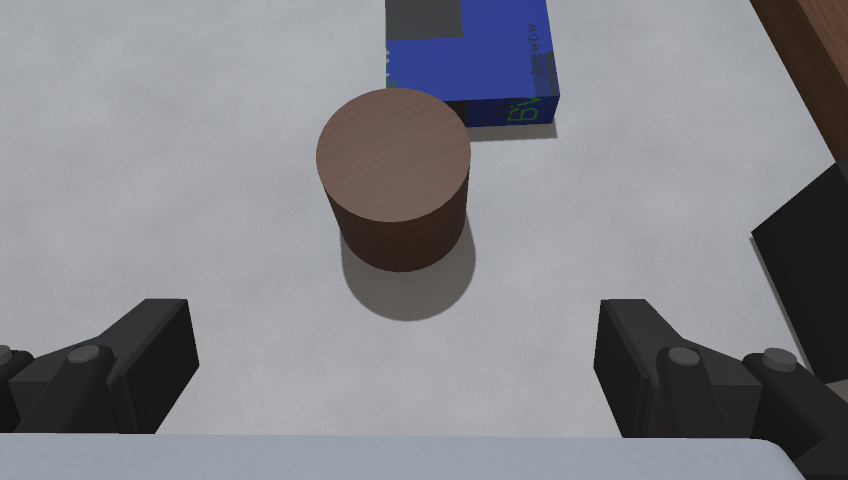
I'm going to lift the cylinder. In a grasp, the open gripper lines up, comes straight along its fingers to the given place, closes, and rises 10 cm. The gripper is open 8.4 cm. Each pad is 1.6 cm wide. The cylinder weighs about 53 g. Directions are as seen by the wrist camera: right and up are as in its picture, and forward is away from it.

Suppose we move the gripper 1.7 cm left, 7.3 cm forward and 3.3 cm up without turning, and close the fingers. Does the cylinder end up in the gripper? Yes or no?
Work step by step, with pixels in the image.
Open fingertips: (229, 200) and (479, 199)
Their height above the table: 3.3 cm
Way in: clear.
The fingers overlap it by 1.8 cm from their tips.
Width at the pads: 4.7 cm
Once gripped, the pads press on it about 20° from head-on.
Weight: about 53 g
Center of mass: (398, 185)
The pads can hold that.
Answer: Yes

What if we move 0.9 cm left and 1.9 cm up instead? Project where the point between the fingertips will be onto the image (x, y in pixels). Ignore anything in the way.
(351, 242)

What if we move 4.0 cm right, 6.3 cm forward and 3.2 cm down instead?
(529, 402)
